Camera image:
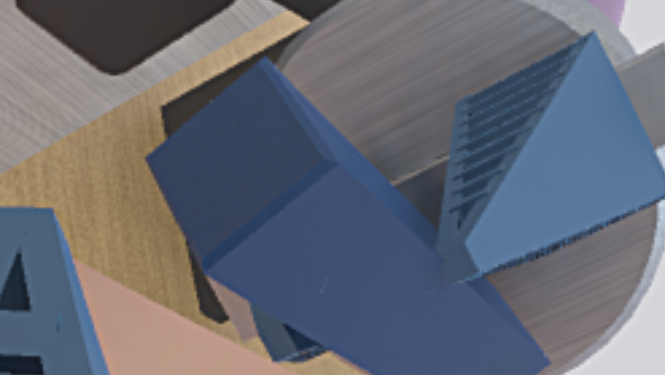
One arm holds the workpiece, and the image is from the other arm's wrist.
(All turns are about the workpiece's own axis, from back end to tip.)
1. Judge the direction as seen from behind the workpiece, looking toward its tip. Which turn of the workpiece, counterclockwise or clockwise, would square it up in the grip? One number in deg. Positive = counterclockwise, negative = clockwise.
18

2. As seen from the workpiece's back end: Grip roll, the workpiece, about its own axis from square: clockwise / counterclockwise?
clockwise

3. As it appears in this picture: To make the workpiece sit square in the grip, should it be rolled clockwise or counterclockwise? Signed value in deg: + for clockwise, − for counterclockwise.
18

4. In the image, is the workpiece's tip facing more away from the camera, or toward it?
toward
